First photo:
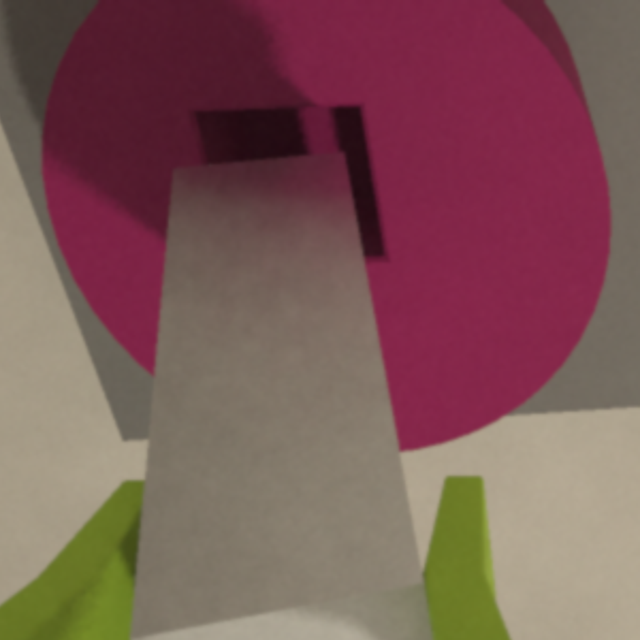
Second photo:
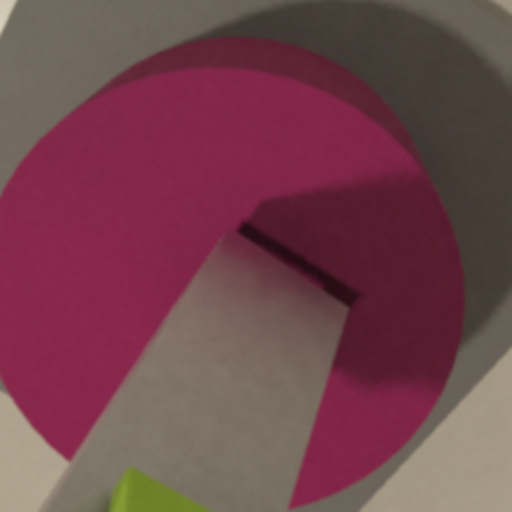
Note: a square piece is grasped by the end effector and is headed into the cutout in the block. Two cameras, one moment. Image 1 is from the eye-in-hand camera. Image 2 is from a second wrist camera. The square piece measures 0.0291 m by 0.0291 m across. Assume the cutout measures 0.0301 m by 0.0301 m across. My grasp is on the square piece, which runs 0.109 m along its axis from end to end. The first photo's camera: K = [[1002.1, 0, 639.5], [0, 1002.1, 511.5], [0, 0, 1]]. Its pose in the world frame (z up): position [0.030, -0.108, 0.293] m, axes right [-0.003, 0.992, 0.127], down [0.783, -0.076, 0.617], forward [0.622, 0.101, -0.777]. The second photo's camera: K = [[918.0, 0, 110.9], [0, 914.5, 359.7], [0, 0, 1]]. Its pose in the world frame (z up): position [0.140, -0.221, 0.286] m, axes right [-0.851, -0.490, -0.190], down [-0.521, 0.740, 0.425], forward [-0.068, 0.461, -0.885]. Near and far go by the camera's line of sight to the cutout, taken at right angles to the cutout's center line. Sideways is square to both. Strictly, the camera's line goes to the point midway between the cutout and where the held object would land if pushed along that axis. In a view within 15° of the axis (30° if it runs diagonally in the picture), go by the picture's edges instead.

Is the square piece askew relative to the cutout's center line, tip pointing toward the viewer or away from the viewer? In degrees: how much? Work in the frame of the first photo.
0°
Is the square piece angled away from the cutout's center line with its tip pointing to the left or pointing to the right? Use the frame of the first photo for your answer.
Left
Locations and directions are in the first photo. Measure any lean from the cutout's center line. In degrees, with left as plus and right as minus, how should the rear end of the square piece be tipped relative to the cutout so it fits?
+11°
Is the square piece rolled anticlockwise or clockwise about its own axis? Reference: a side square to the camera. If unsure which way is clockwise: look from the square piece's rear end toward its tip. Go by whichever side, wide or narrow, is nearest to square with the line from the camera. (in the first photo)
Anticlockwise
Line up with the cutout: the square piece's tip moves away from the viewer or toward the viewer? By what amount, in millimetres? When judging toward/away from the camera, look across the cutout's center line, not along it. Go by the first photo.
Toward, 4.5 mm
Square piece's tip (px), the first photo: (278, 234)
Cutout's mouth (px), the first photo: (294, 189)
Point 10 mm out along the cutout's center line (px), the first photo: (286, 208)
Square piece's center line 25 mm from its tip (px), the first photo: (283, 304)
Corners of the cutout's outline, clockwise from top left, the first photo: (193, 112), (359, 106), (384, 258), (233, 265)
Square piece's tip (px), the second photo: (250, 317)
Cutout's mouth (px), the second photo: (263, 312)
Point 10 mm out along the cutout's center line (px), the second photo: (261, 330)
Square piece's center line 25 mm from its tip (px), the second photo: (220, 377)
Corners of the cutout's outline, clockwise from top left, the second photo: (244, 222), (360, 296), (280, 396), (171, 328)
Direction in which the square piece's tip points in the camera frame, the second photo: [0.34, -0.49, 0.80]
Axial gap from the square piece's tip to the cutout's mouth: 12.2 mm
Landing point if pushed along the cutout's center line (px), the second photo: (253, 296)
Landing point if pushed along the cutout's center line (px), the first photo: (288, 209)
